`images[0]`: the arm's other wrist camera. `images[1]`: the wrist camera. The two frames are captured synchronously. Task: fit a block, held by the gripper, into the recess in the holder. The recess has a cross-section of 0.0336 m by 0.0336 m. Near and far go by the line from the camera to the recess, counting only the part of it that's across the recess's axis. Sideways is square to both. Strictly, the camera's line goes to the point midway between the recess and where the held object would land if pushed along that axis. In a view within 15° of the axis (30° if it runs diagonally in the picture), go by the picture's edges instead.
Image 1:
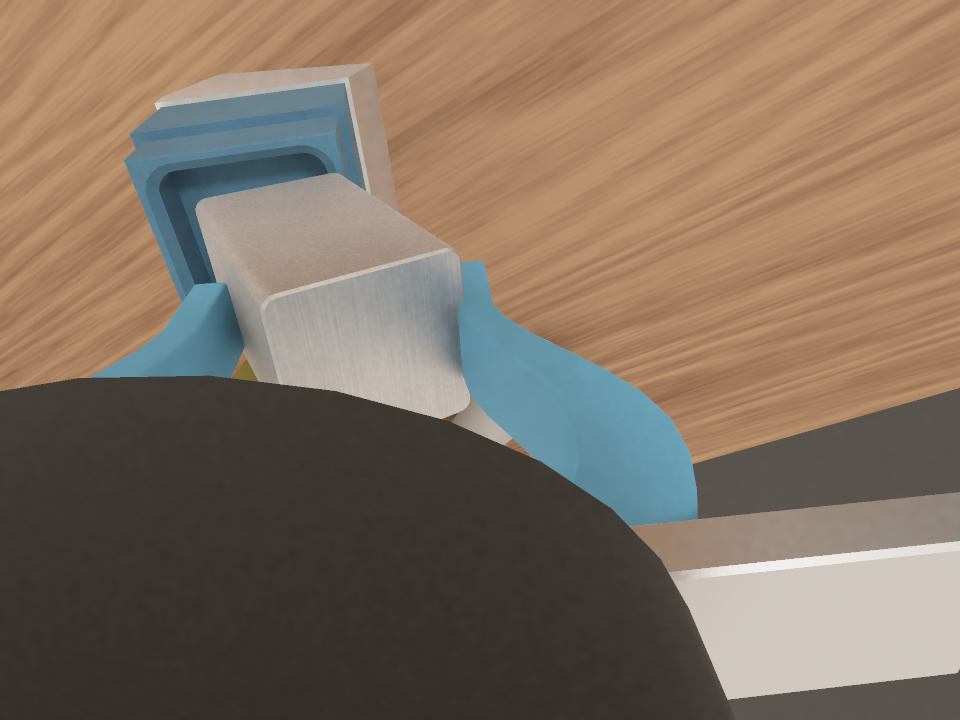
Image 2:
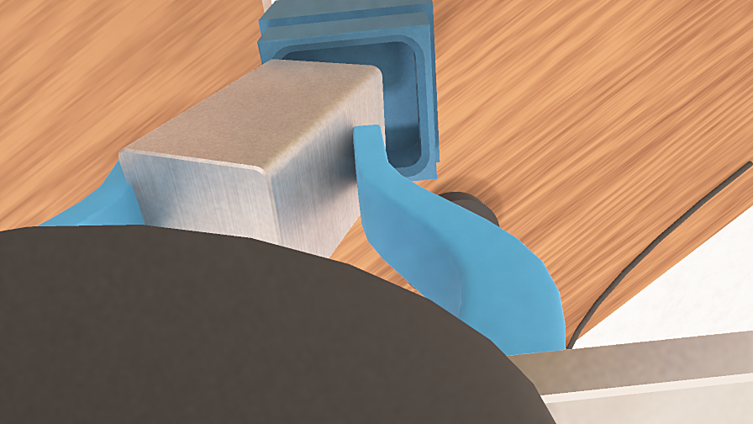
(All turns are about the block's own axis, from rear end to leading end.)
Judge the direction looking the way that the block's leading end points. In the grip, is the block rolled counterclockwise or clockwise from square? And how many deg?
0°

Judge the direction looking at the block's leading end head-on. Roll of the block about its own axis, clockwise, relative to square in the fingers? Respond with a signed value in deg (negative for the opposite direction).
0
